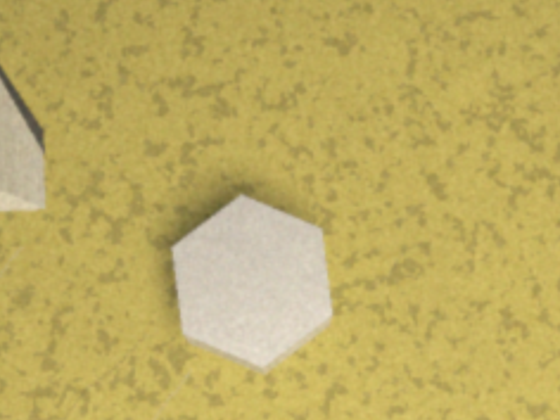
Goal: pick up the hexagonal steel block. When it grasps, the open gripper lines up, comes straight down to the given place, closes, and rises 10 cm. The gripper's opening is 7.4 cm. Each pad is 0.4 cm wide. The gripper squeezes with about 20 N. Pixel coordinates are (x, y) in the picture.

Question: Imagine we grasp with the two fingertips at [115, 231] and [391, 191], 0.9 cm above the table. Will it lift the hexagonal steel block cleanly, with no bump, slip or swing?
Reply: No.
